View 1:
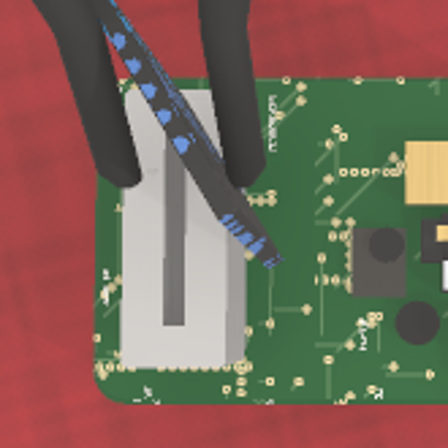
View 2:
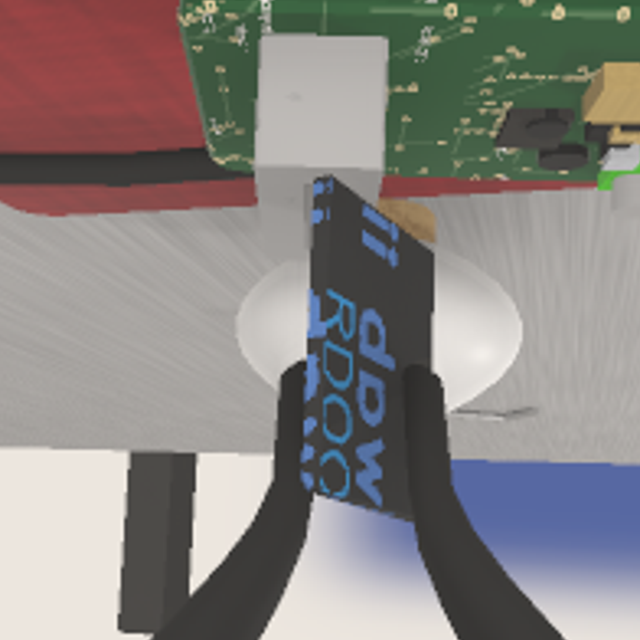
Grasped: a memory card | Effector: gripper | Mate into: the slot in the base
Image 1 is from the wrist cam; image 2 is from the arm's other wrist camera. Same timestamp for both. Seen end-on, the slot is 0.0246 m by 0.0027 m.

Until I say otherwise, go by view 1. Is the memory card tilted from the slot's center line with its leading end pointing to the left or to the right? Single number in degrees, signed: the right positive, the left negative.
0

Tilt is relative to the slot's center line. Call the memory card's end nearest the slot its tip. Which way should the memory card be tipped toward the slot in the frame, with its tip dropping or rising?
rising

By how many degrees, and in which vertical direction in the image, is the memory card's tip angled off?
5° down

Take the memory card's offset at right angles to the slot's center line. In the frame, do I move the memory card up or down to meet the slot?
down

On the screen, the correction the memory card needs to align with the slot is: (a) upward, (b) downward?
(b) downward

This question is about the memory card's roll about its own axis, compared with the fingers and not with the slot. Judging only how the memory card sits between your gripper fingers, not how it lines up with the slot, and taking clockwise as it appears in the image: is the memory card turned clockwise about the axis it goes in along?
No

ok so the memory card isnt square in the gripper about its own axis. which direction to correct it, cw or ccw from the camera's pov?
cw

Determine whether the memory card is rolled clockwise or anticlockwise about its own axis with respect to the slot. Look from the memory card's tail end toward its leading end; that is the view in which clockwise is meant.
anticlockwise

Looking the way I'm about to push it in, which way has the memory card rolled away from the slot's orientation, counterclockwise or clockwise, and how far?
Counterclockwise, 32°.
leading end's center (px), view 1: (227, 183)
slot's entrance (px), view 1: (174, 227)
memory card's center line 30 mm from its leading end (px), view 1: (166, 109)
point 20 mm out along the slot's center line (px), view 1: (125, 210)
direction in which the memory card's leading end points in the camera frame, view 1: [-0.01, 0.14, 0.99]
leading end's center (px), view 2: (378, 217)
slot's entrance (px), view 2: (316, 220)
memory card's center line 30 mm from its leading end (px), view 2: (371, 489)
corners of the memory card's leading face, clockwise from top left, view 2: (313, 177), (331, 173), (434, 251), (417, 254)
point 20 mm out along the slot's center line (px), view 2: (308, 393)
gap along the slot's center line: 1.1 mm
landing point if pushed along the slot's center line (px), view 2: (378, 207)
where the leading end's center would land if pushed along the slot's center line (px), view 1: (229, 184)

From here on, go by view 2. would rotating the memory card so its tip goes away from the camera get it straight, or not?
no

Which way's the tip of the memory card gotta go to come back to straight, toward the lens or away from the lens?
Toward
